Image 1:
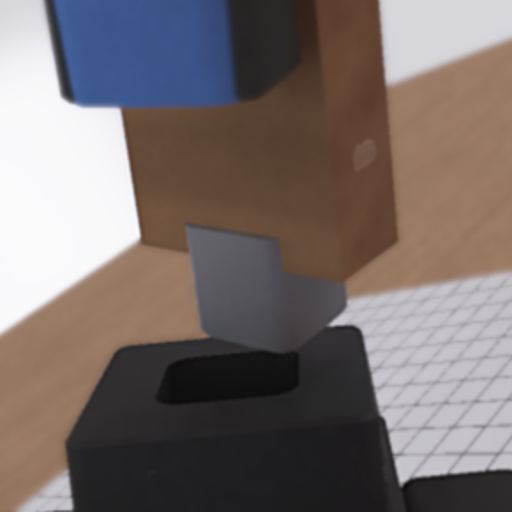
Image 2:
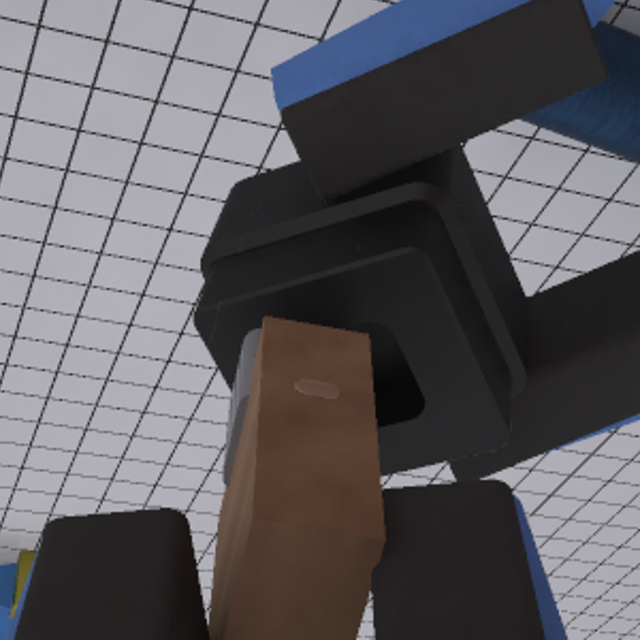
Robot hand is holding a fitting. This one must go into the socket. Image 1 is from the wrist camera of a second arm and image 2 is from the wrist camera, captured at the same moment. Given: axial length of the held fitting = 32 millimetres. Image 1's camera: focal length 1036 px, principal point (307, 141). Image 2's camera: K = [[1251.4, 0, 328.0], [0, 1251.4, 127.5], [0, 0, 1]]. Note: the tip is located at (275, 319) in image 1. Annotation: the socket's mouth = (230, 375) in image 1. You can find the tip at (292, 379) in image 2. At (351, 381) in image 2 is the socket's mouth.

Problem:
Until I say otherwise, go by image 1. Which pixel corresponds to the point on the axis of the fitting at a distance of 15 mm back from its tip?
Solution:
(256, 161)
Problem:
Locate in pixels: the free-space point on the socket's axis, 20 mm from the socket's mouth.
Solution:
(205, 146)
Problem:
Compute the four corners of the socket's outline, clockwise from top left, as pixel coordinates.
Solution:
(169, 359), (298, 347), (299, 393), (151, 407)
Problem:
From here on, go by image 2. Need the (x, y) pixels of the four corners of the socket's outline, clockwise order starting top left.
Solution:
(269, 347), (385, 316), (432, 414), (319, 442)
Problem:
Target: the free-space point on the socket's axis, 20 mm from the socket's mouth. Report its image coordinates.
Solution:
(319, 535)
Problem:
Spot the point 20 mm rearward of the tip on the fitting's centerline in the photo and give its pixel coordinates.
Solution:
(289, 528)
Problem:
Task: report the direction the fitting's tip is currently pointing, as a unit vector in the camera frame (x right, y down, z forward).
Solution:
[-0.01, -0.40, 0.92]
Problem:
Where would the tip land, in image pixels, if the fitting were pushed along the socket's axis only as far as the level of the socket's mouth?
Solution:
(298, 356)
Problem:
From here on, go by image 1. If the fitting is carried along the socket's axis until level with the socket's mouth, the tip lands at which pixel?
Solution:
(278, 356)
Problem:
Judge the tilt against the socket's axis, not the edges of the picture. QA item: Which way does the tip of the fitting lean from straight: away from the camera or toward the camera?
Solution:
The tip leans 10° away from the camera.
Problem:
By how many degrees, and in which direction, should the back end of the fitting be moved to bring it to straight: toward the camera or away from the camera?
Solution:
10°, away from the camera
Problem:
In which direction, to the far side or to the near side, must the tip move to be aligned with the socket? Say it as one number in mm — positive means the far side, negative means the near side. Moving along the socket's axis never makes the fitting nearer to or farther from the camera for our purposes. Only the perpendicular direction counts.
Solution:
-3.4
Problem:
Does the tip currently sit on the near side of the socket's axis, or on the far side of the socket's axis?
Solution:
Far side
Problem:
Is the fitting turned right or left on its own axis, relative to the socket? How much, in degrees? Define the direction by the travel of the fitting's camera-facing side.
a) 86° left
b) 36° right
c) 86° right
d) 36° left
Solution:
d
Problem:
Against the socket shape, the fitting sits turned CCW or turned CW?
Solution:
CW
